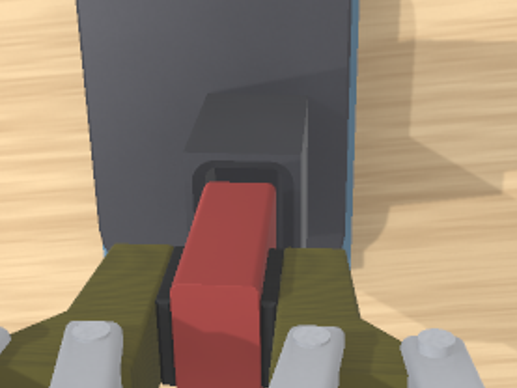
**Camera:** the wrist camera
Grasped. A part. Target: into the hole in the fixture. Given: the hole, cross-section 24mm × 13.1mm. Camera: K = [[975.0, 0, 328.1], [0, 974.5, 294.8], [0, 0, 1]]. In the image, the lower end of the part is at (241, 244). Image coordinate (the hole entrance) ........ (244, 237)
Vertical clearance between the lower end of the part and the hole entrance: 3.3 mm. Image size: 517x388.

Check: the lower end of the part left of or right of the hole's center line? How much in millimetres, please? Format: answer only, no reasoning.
Left, 0.2 mm

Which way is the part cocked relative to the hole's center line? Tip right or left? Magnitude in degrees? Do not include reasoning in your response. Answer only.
0 degrees
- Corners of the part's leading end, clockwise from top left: (203, 181), (275, 183), (276, 303), (209, 302)
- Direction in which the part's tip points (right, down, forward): [0.01, -0.48, 0.88]
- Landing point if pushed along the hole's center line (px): (243, 236)
